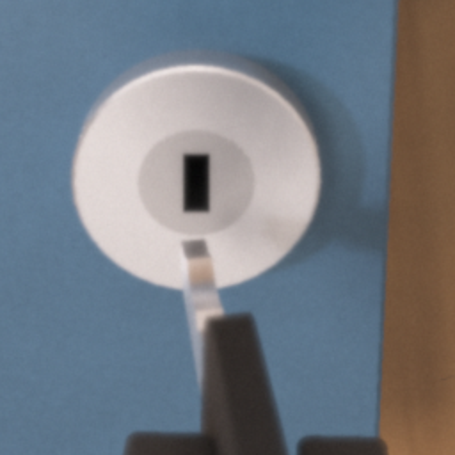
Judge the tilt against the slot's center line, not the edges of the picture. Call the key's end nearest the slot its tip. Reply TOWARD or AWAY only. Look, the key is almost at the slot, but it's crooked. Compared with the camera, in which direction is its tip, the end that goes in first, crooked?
TOWARD
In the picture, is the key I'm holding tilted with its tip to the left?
Yes
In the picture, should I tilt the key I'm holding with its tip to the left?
No
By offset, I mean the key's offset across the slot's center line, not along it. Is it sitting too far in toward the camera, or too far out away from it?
Too far out away from it
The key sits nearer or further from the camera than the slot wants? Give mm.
Further, 3.6 mm.
